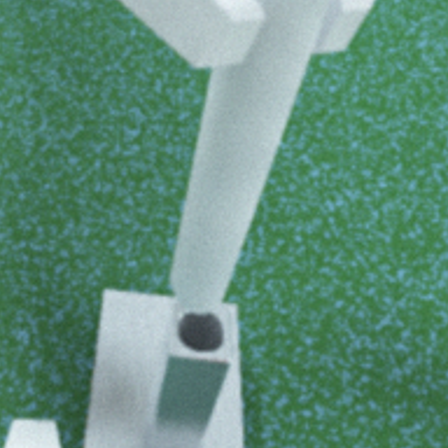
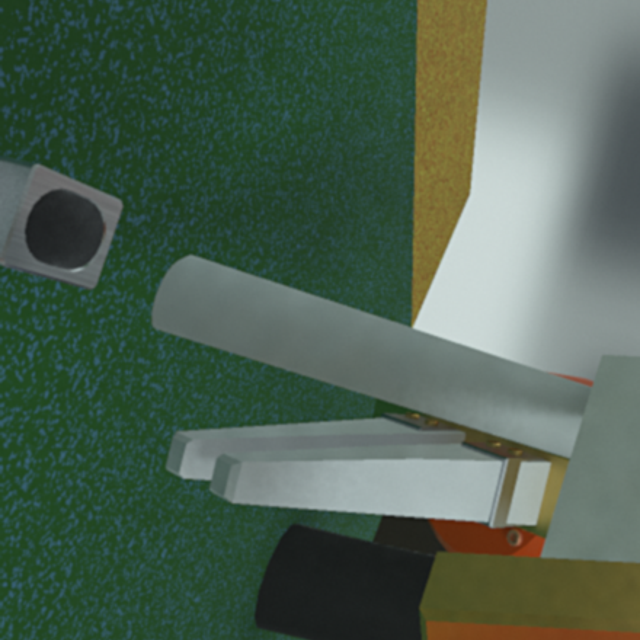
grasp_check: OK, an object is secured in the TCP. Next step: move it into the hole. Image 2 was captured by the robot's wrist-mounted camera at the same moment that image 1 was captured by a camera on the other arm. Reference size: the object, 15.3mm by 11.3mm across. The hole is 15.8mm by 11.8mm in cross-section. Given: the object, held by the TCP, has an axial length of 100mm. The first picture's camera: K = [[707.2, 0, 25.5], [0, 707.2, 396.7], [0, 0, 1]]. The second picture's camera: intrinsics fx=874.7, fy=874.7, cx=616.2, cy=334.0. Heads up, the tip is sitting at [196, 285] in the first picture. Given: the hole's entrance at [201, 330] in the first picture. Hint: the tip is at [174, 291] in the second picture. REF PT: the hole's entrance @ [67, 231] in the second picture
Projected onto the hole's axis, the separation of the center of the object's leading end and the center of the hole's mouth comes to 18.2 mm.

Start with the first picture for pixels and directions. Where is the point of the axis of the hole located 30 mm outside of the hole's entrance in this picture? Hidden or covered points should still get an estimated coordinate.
[227, 239]

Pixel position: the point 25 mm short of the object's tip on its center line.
[213, 225]

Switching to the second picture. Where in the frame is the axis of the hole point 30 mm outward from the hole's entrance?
[237, 274]

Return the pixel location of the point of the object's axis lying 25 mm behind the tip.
[329, 341]

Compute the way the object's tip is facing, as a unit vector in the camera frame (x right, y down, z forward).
[-0.93, -0.32, -0.17]

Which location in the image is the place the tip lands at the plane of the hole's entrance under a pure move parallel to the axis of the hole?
[75, 265]

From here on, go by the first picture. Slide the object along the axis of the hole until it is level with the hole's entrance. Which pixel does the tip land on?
[182, 338]

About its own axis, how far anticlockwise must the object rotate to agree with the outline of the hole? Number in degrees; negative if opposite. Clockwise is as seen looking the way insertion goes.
-21

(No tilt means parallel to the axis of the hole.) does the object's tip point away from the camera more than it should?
yes

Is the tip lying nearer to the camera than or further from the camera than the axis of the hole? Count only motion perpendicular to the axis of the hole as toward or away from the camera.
Nearer

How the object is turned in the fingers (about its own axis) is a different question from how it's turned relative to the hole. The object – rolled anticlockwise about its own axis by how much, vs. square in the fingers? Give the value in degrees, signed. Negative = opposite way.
-11
